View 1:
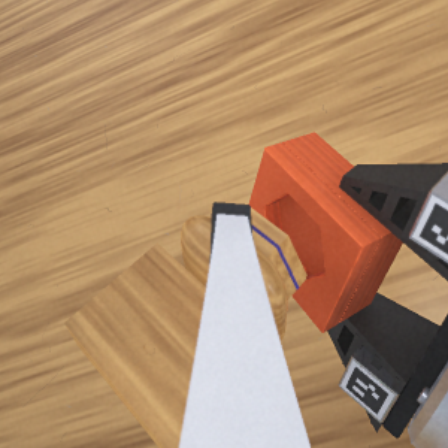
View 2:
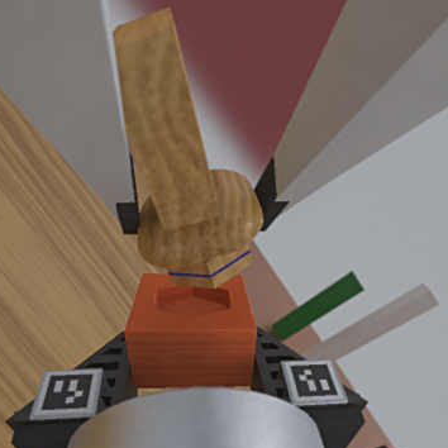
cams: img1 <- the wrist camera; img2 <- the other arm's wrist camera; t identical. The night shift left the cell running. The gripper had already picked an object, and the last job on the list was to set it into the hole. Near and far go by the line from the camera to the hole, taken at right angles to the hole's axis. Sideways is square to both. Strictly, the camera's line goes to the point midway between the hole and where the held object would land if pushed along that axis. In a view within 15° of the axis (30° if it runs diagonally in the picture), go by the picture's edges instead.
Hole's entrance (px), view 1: (292, 238)
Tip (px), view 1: (268, 244)
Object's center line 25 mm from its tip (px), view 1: (209, 303)
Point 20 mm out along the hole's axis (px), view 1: (243, 260)
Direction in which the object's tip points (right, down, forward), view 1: [0.70, -0.51, 0.51]
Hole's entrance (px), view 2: (192, 297)
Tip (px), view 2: (210, 262)
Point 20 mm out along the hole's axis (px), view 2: (190, 240)
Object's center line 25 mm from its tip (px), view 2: (187, 185)
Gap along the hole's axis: 14 mm
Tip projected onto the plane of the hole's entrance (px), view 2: (210, 300)
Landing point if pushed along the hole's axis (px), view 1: (301, 229)
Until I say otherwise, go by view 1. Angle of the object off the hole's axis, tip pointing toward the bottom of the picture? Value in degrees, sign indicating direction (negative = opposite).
-19
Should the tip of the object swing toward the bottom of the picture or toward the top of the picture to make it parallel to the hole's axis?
Down
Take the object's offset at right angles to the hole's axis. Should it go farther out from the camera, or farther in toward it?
Farther out from the camera, 7 mm.
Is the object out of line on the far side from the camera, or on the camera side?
On the camera side, 7 mm.
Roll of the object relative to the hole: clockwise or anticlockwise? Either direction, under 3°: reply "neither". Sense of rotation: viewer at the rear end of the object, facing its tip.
neither
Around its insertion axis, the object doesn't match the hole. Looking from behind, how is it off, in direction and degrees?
Counter-clockwise by 2°
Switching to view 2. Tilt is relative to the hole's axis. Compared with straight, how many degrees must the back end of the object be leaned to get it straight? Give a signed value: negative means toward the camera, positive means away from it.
+13°
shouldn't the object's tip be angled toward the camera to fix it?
yes
